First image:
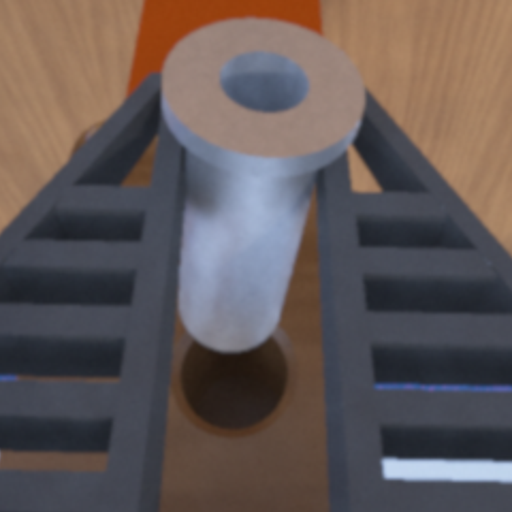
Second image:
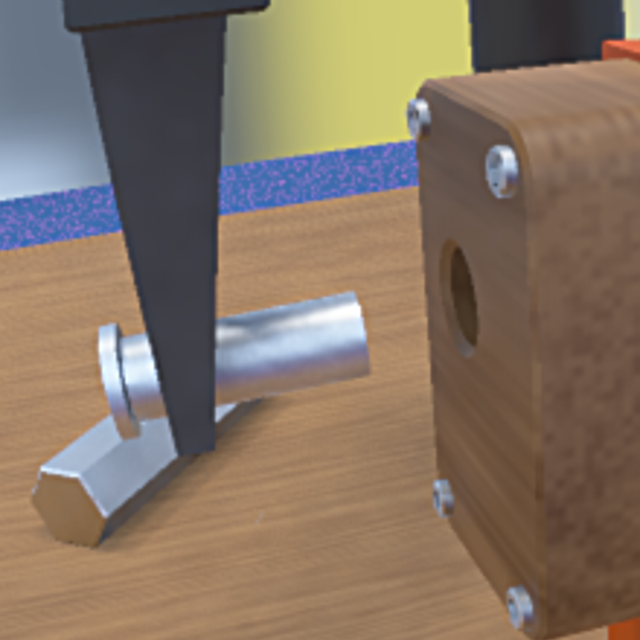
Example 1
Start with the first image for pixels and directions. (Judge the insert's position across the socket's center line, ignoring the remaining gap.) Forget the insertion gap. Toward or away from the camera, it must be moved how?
Toward the camera
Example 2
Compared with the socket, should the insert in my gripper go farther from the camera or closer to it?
It should go closer to the camera.
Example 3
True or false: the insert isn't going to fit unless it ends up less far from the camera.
True
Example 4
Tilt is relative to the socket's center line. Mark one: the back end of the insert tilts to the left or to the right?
right
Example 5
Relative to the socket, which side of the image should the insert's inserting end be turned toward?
Right
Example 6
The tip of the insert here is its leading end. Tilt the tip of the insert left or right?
Right
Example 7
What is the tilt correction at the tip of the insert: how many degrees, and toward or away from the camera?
4° away from the camera
